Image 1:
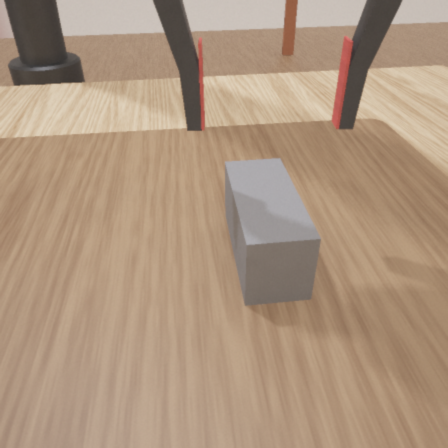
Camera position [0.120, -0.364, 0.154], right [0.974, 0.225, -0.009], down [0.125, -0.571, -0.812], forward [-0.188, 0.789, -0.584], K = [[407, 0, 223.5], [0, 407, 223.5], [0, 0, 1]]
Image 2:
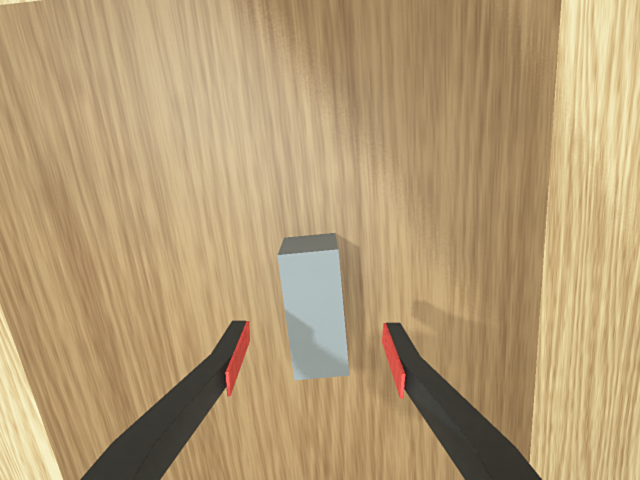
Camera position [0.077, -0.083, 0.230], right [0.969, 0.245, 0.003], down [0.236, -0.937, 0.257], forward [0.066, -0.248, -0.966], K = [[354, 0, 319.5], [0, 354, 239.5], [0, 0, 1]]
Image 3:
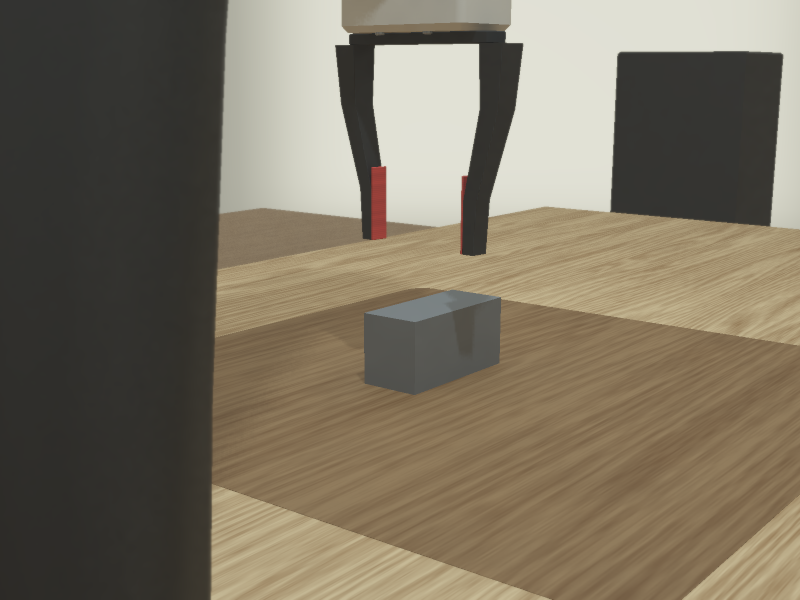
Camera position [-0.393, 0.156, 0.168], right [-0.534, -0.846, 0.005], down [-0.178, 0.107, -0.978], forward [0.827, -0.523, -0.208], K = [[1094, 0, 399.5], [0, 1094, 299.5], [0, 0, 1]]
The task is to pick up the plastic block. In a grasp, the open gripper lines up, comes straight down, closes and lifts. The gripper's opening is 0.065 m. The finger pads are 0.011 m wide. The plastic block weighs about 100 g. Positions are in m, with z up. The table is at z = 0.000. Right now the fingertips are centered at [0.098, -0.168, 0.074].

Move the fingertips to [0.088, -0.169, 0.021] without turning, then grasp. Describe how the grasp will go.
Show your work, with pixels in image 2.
Open fingertips: [249, 285] and [352, 287]
Their height above the table: 0.021 m
Way in: clear.
The fingers overlap it by 0.018 m from their tips.
Width at the pads: 0.036 m
Once gripped, the pads press on it about 10° from head-on.
Weight: about 100 g
Center of mass: [315, 303], 0.013 m horizontally from the middle of where it's gripped
The pads can hold that.
Answer: It's held firmly, and lifts cleanly.

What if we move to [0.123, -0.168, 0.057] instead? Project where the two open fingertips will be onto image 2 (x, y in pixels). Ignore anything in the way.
[301, 325] and [421, 326]

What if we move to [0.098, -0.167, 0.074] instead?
[250, 328] and [383, 329]

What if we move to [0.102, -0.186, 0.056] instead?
[257, 343] and [375, 345]

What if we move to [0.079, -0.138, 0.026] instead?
[244, 238] and [353, 240]

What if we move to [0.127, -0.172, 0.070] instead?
[307, 346] and [435, 348]

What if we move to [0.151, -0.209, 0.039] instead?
[332, 378] and [436, 379]
